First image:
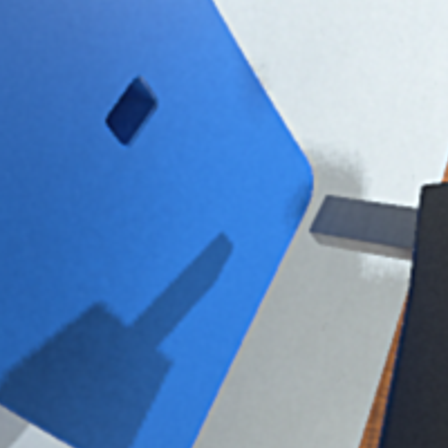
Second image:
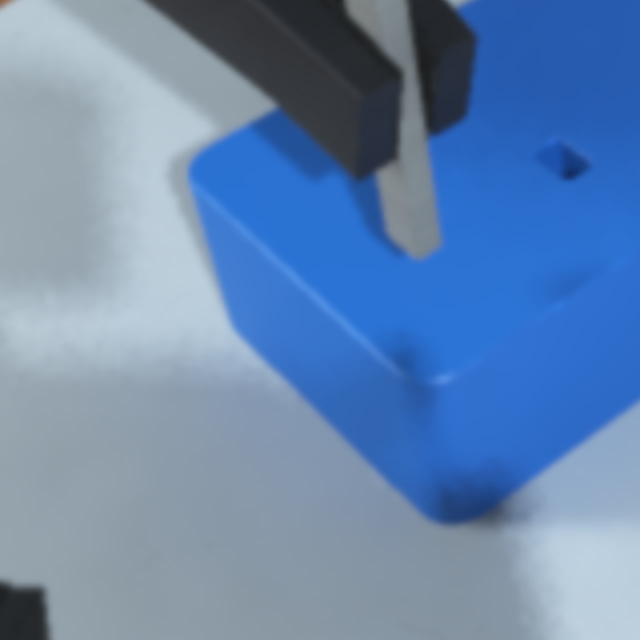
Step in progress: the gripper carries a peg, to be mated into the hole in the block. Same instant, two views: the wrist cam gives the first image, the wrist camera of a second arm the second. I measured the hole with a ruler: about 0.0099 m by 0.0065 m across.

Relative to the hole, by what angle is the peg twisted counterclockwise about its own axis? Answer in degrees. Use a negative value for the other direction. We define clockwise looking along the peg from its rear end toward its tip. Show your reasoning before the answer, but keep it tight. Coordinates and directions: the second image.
Across its tip, its midline runs from [401, 247] to [427, 231]
Matched to the hole, that would run from [401, 247] to [427, 231]
So it's rolled about 0°
Final answer: 0
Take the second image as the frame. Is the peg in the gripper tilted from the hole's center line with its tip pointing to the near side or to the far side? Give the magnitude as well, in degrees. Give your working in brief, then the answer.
Tip at [414, 239]
30 mm back along its center line: [391, 99]
If it were straight, that would be at [391, 99]
The difference has a component of 0.0 px to the near side
At about 4.35 px/mm, that's 0.0 / 4.35 = 0.0 mm
Its rear end leans asin(0.0 / 30) = 0° that way
Final answer: 0°
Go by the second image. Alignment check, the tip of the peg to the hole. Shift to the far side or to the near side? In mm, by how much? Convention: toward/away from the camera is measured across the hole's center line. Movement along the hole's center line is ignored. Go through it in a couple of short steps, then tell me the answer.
The second image: tip at [414, 239], hole at [562, 158]
The first image: tip at [323, 219], hole at [132, 111]
Let g be the gap along the axis, d the offset away from the second image's camera, and s the offset to the right in the second image
s ≈ -26.7 mm
In the second image it looks -11.4 mm out along the axis: 0.73 g + 0.68 d + 0.04 s = -11.4
In the first image it looks 37.0 mm out along the axis: 0.67 g - 0.7 d - 0.24 s = 37.0
Solving: g = 14.0 mm, d = -30.3 mm
Final answer: far side, 30.3 mm
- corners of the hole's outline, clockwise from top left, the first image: [138, 74], [158, 102], [126, 149], [104, 121]
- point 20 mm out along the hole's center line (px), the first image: [227, 124]
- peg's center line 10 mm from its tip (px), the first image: [369, 227]
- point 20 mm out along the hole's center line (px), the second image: [556, 73]
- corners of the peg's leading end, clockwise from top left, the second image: [385, 233], [411, 217], [444, 245], [418, 261]
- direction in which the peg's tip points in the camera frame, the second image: [0.04, 0.68, 0.73]
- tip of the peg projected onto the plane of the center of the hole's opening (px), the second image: [424, 297]
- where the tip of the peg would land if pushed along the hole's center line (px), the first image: [263, 208]
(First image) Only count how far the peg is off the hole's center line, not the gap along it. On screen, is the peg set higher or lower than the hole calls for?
lower
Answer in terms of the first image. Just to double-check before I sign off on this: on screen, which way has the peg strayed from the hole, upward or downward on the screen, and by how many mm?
Downward, 12.5 mm
